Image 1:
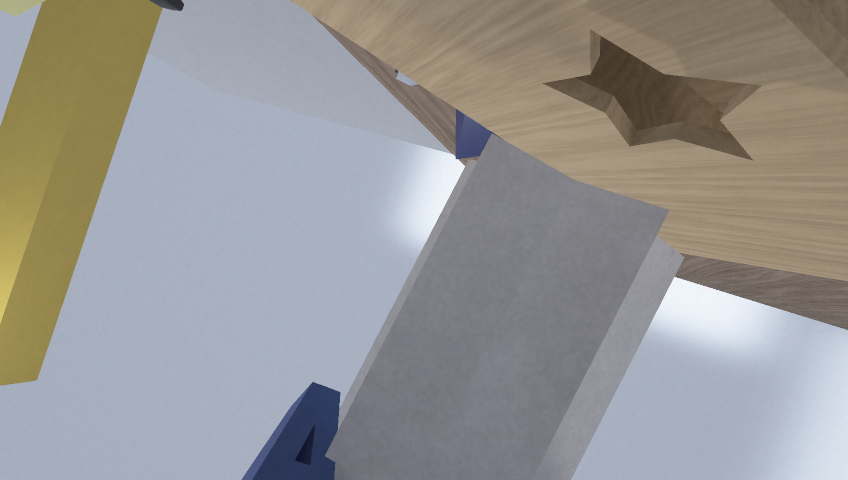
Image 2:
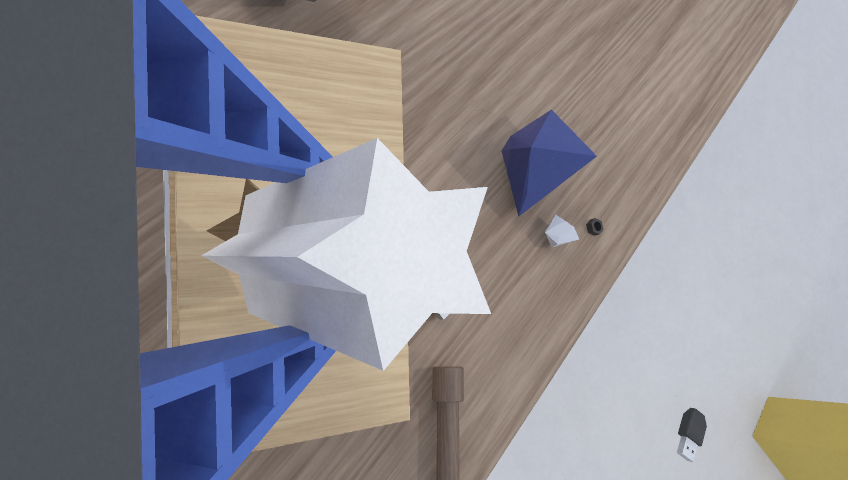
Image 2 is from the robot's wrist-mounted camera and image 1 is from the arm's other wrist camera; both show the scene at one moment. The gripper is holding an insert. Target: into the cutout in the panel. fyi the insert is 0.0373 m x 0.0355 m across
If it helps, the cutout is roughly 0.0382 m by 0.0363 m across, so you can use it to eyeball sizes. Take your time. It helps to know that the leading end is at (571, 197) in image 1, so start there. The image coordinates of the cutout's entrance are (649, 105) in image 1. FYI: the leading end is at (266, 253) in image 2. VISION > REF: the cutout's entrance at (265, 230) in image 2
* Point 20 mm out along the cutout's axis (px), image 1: (597, 212)
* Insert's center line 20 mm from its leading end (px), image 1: (510, 315)
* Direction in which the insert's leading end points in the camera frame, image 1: [0.46, -0.89, 0.01]
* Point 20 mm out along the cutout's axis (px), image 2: (277, 228)
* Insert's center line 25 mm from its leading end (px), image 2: (288, 253)
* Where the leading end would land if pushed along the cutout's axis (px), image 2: (253, 253)
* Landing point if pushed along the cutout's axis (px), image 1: (632, 73)

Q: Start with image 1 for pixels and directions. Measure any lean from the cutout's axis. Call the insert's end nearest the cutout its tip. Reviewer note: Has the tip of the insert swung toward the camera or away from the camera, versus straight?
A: The tip has swung 2° toward the camera.

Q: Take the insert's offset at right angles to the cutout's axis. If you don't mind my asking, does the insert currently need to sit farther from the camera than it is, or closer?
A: farther

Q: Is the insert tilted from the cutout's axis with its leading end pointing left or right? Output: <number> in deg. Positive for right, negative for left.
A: +1

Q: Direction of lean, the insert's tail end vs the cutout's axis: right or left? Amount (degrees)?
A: Left, 1°

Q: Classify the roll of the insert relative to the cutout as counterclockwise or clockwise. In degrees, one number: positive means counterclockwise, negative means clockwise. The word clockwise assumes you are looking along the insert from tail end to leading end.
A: 0
